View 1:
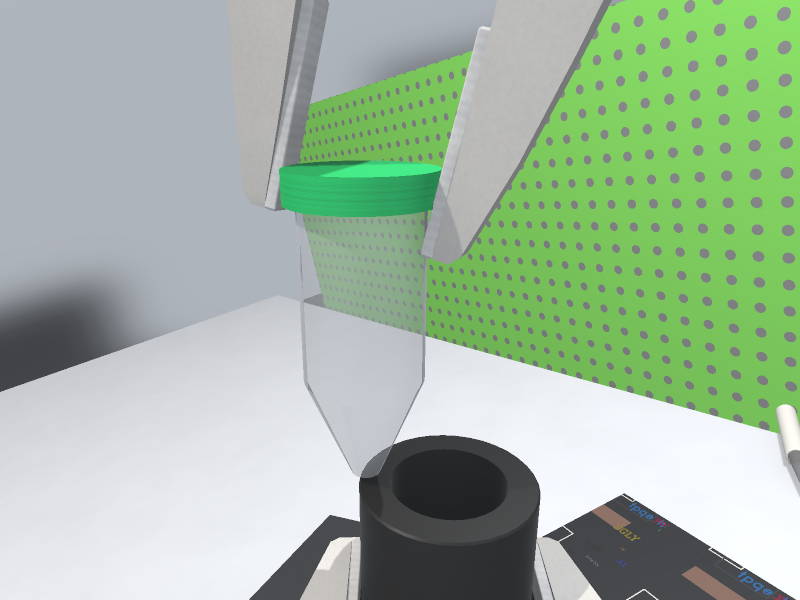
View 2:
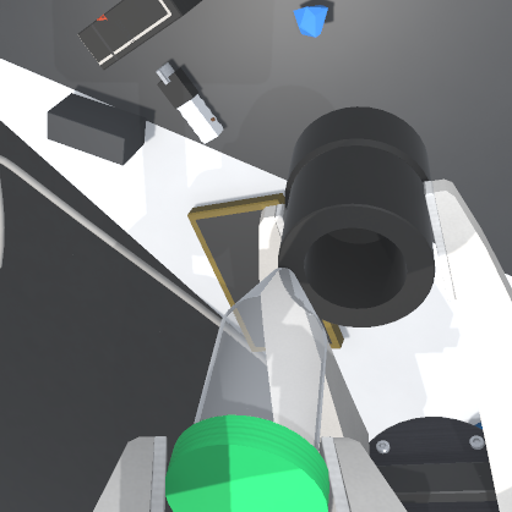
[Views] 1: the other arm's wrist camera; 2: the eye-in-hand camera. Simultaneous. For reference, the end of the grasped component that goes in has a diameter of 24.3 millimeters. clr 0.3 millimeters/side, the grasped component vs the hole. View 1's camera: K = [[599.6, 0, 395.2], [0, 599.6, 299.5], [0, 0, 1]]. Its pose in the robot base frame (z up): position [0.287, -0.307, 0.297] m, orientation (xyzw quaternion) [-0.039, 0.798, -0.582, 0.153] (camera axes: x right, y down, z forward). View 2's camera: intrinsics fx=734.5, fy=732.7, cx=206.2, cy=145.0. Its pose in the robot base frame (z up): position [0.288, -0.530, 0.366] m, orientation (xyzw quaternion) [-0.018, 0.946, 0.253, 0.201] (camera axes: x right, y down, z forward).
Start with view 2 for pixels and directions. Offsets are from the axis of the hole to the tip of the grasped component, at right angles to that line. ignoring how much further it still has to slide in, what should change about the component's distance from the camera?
make it closer

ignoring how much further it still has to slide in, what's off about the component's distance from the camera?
it's too far

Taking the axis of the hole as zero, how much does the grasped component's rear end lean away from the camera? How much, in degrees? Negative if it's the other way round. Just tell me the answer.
0

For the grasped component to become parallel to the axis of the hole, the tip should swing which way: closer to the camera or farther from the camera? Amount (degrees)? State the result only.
0°
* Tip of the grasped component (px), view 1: (366, 469)
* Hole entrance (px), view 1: (448, 481)
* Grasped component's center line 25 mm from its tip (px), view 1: (364, 361)
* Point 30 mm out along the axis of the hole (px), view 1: (453, 350)
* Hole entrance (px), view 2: (354, 269)
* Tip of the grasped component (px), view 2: (283, 277)
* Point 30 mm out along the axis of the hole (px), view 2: (351, 357)
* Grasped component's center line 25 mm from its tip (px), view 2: (271, 348)
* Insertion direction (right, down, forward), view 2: [0.20, -0.47, 0.86]
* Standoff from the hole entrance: 2 mm
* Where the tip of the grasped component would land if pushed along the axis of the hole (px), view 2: (284, 272)
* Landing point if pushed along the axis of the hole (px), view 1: (366, 476)

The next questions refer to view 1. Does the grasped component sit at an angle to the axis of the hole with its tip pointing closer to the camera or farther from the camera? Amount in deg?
0°

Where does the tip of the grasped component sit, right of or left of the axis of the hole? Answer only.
Left
